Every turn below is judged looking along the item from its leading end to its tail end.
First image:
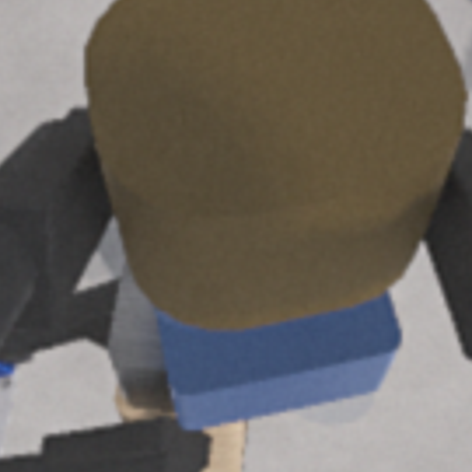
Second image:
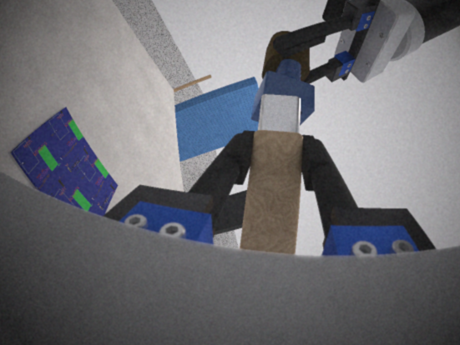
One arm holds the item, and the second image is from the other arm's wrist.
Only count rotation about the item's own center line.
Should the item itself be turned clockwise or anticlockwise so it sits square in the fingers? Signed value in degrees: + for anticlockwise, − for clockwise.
16
